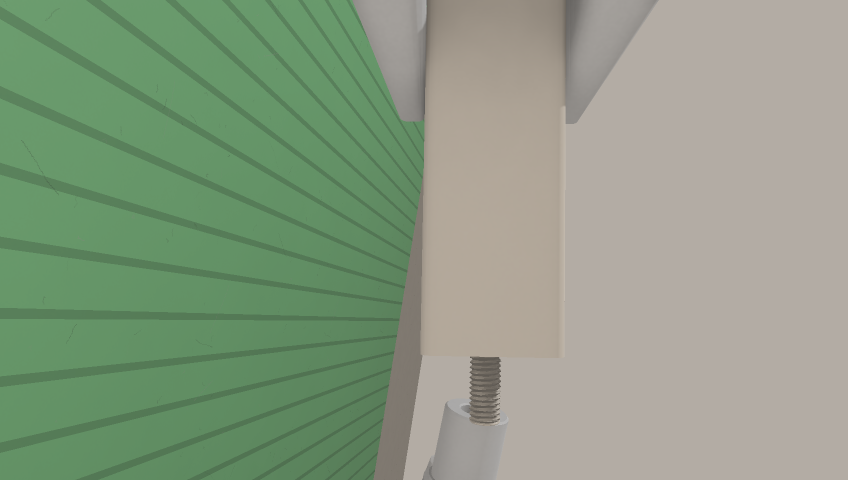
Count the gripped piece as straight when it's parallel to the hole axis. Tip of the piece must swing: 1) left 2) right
1
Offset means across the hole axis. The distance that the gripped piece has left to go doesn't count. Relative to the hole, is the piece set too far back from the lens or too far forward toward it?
Too far forward toward the lens, 13.4 mm.
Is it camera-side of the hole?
Yes.
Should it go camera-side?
No.
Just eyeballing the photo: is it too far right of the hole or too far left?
It's too far right.
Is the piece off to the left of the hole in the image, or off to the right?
It's off to the right.
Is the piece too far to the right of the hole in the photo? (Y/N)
Y
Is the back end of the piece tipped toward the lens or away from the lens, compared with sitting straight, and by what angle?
Away from the lens, 3°
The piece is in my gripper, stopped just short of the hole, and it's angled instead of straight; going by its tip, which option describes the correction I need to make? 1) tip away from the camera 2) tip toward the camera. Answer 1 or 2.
1
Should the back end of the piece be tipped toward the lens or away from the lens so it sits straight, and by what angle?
Toward the lens, 3°
